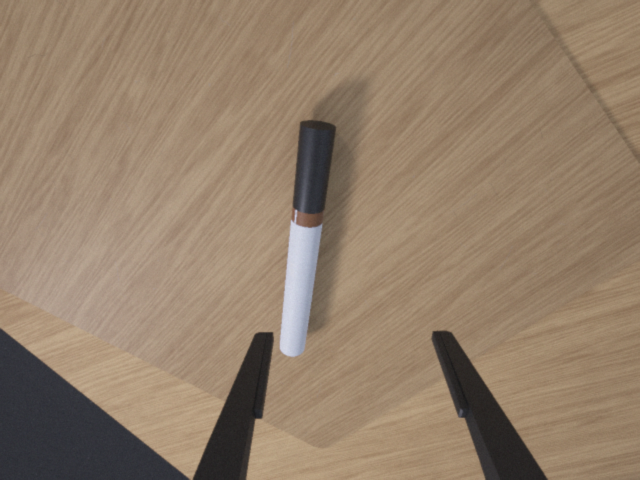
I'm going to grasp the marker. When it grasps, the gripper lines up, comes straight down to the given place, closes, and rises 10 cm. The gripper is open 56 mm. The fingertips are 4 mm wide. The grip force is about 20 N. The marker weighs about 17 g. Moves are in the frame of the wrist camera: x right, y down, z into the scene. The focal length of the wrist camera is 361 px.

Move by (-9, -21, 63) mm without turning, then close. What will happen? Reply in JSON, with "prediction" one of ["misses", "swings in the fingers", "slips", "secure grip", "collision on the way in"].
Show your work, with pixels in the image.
Open fingertips: (272, 264) and (378, 263)
Their height above the table: 14 mm
Way in: clear.
The fingers overlap it by 2 mm from their tips.
They meet a corner or a slope.
That's too steep for friction to hold.
Answer: {"prediction": "slips"}

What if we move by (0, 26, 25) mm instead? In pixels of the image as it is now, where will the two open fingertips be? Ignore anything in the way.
(280, 380) and (412, 379)

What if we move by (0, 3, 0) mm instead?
(273, 344) and (431, 343)

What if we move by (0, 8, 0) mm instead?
(273, 357) and (431, 356)

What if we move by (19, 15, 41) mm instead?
(325, 344) and (445, 343)
